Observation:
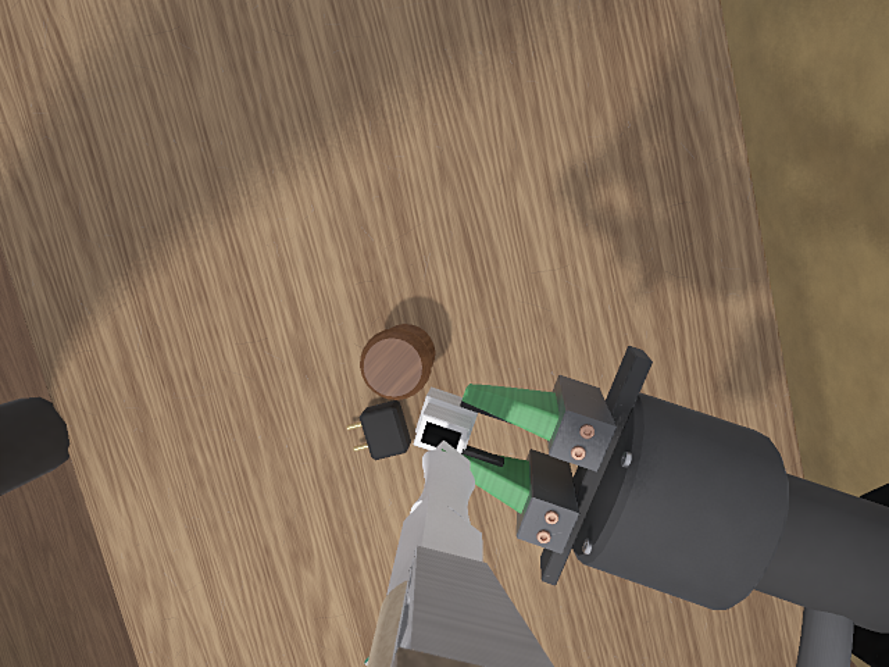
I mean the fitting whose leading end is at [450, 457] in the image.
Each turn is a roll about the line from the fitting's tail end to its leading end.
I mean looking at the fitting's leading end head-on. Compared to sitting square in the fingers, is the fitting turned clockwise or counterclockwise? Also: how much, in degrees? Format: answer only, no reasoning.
counterclockwise, 23 deg
